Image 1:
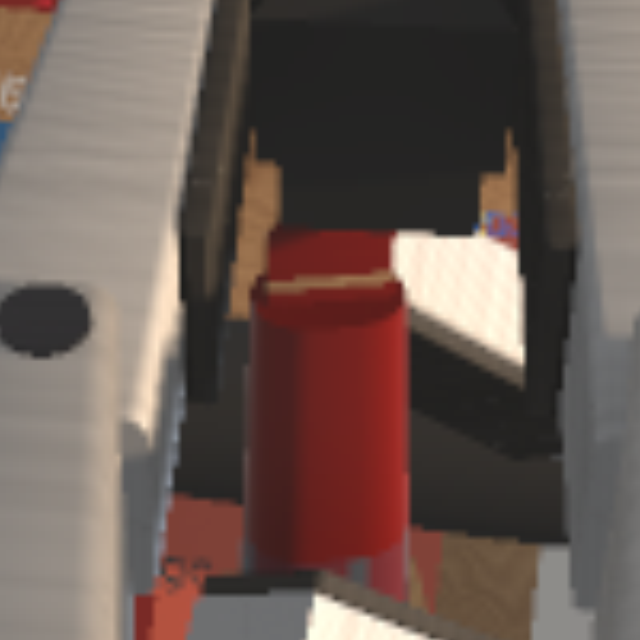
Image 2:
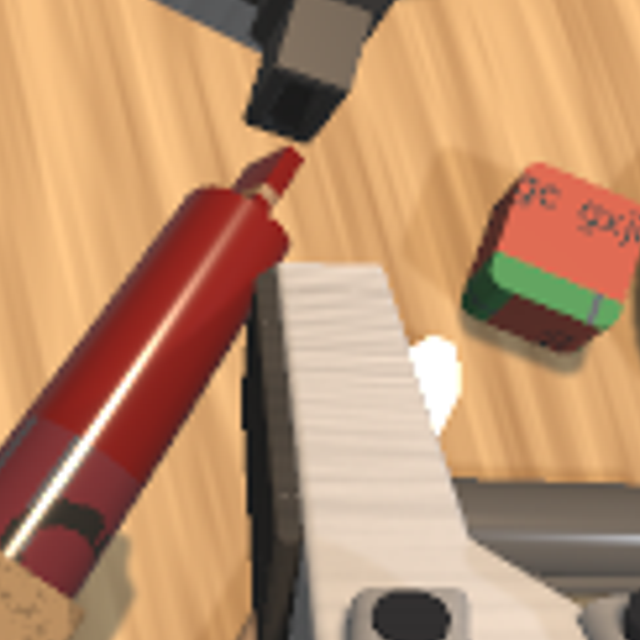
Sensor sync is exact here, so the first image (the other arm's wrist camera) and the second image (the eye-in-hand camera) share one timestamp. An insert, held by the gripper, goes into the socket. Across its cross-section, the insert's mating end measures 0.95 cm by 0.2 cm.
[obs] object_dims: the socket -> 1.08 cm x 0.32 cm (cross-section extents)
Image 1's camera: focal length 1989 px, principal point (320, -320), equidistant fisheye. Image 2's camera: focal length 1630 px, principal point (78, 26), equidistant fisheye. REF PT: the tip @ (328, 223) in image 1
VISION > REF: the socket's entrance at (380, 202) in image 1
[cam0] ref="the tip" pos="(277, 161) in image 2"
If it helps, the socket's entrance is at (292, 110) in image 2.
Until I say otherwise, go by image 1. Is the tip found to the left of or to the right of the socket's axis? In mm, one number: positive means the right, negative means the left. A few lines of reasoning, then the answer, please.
Tip at (328, 223), socket at (380, 202)
Gap along the axis ≈ 3.2 mm
Pushed straight in, it lands at (328, 195)
Its miss has a component of 52.1 px to the left
Scale that way ≈ 14.04 px/mm
Offset = 52.1 / 14.04 = 3.7 mm
So: -3.7

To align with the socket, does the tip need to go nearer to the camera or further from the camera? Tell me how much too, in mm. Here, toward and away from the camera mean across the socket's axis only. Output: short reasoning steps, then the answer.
Image 1: tip at (328, 223), socket at (380, 202)
Image 2: tip at (277, 161), socket at (292, 110)
Let g be the gap along the axis, d the offset away from image 1's camera, and s the offset to the right in image 1
s ≈ -3.7 mm
In image 1 it looks 1.7 mm out along the axis: 0.65 g - 0.76 d - 0.02 s = 1.7
In image 2 it looks 4.4 mm out along the axis: 0.93 g + 0.07 d - 0.37 s = 4.4
Solving: g = 3.2 mm, d = 0.6 mm
So: nearer, 0.6 mm

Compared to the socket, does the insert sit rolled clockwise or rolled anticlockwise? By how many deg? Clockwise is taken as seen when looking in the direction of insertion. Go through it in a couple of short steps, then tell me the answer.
Across its tip, its midline runs from (269, 228) to (388, 219)
Matched to the socket, that would run from (268, 220) to (388, 226)
So it's rolled about 12° clockwise
So: clockwise, 12°

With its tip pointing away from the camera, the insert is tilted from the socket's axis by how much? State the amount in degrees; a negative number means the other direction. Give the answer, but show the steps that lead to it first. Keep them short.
Tip at (328, 223)
30 mm back along its center line: (325, 522)
If it were straight, that would be at (328, 447)
The difference has a component of 82.2 px nearer to the camera
At about 10.07 px/mm, that's 82.2 / 10.07 = 8.2 mm
Its rear end leans asin(8.2 / 30) = 16° that way, so its tip points further from the camera
So: +16

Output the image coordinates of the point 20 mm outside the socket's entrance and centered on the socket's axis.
(375, 364)

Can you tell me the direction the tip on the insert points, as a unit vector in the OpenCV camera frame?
[0.01, -0.95, -0.33]

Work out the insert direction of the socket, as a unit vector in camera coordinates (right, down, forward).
[0.00, -0.82, -0.57]

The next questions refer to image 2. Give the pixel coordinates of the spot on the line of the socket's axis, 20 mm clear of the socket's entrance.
(224, 340)

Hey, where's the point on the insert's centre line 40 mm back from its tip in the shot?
(4, 565)

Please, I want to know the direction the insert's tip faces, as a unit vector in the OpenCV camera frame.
[0.55, -0.74, 0.37]

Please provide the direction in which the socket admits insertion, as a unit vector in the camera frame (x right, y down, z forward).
[0.31, -0.87, 0.38]

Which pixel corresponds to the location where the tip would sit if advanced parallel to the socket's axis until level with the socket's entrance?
(287, 126)
